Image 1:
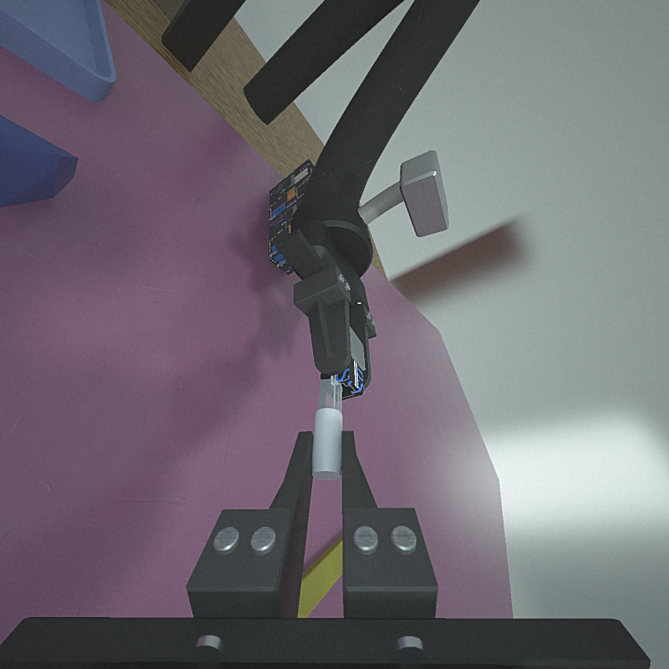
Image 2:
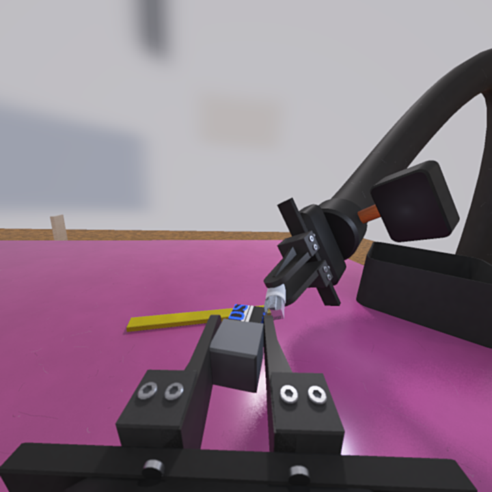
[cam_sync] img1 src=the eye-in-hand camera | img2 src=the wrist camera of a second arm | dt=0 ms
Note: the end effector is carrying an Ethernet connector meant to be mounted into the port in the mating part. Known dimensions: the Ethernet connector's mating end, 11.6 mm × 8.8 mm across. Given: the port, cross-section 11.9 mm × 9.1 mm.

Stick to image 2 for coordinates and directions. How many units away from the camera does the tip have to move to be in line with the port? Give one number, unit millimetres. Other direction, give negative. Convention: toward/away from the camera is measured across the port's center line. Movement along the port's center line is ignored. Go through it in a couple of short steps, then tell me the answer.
Image 2: tip at (273, 315), port at (250, 317)
Image 1: tip at (330, 385), port at (342, 390)
Let g be the gap along the axis, d the offset away from image 2's camera, and s the offset to the right in image 2
s ≈ 13.2 mm
In image 2 it looks 5.8 mm out along the axis: 0.61 g - 0.79 d + 0.07 s = 5.8
In image 1 it looks -2.7 mm out along the axis: 0.84 g + 0.33 d - 0.42 s = -2.7
Solving: g = 4.5 mm, d = -2.7 mm
So: +2.7

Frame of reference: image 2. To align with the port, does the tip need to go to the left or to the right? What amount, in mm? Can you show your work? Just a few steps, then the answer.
Tip at (273, 315), port at (250, 317)
Gap along the axis ≈ 4.4 mm
Pushed straight in, it lands at (272, 320)
Its miss has a component of 22.6 px to the right
Scale that way ≈ 1.71 px/mm
Offset = 22.6 / 1.71 = 13.2 mm
So: 13.2 mm left

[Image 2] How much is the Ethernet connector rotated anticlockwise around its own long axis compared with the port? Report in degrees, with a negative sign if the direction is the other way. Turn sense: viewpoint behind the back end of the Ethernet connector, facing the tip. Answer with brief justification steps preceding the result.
Across its tip, its midline runs from (264, 317) to (282, 314)
Matched to the port, that would run from (263, 314) to (283, 316)
So it's rolled about 17° clockwise
So: -17
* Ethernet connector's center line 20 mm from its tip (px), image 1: (328, 425)
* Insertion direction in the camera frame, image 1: [0.01, -0.71, 0.70]
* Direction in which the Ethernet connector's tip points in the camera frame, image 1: [0.02, -0.74, 0.67]
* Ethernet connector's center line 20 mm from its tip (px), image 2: (275, 299)
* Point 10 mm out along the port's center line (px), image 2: (253, 308)
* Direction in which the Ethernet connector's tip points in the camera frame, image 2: [-0.20, 0.24, -0.95]
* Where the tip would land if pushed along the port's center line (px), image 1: (330, 377)
